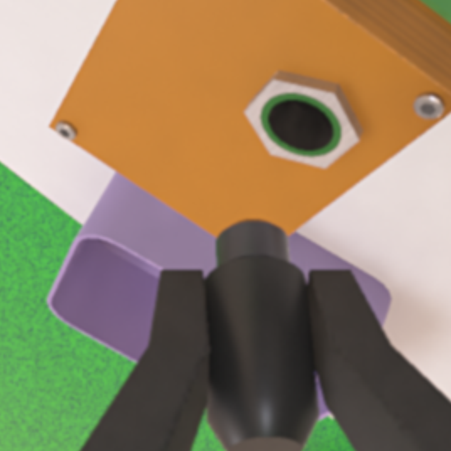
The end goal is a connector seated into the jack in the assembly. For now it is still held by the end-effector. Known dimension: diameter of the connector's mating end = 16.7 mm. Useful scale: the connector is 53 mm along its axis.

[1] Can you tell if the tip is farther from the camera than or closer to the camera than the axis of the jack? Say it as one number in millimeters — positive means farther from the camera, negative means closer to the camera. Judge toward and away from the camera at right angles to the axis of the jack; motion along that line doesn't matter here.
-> 0.0

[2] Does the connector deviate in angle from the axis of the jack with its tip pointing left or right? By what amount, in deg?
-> Left, 23°

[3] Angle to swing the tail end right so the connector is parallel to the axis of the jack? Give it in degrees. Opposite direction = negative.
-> -23

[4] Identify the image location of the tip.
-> [251, 233]

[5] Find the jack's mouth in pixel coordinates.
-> [300, 125]

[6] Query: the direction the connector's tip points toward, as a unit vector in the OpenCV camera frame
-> [0.00, -0.85, 0.53]

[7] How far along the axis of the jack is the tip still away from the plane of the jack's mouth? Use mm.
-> 36.3 mm

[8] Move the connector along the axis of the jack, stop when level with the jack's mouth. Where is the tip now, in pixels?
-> [301, 126]

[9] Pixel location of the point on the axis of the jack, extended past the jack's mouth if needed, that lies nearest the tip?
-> [250, 233]
